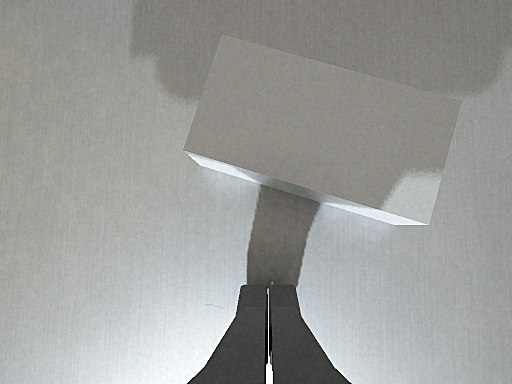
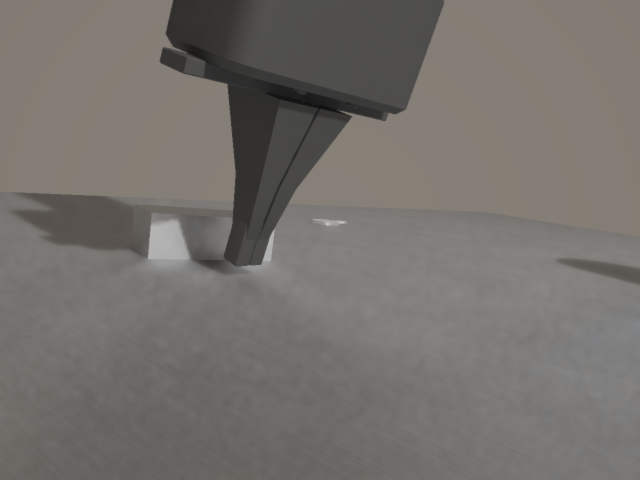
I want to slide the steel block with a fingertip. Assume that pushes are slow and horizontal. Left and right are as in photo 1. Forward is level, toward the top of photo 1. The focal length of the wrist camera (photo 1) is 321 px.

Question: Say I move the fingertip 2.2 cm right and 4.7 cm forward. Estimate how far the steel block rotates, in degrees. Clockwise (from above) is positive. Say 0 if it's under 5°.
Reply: -24

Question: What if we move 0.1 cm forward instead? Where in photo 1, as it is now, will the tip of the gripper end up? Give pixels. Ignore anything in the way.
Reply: (268, 296)
